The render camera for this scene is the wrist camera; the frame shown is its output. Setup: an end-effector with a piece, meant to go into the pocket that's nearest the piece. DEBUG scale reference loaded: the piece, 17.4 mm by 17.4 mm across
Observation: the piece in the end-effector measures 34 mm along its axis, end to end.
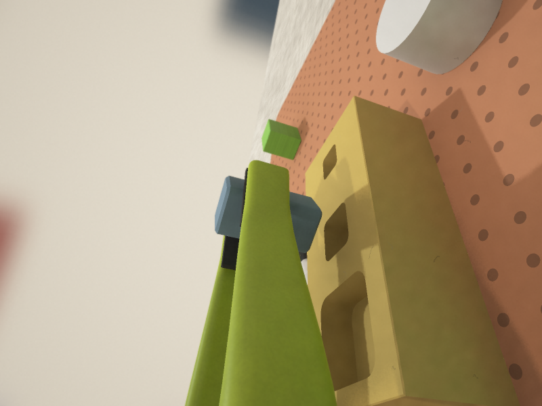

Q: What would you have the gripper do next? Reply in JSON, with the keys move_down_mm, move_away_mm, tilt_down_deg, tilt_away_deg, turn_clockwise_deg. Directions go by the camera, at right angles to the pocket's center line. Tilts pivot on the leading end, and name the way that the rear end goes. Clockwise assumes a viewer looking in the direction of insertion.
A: {"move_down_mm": 0.4, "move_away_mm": 0.3, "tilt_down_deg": 0, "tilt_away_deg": 0, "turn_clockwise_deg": 34}

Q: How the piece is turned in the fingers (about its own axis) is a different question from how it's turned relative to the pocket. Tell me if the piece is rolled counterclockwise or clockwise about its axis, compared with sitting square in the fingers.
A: counterclockwise

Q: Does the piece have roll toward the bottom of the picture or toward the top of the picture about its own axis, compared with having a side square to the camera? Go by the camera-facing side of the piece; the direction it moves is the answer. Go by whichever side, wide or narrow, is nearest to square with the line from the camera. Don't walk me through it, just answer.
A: down
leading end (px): (310, 224)
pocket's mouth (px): (335, 232)
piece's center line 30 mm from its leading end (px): (231, 205)
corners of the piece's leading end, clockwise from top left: (311, 199), (323, 213), (308, 252), (298, 234)
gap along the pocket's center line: 10.6 mm
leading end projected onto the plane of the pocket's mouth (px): (335, 231)
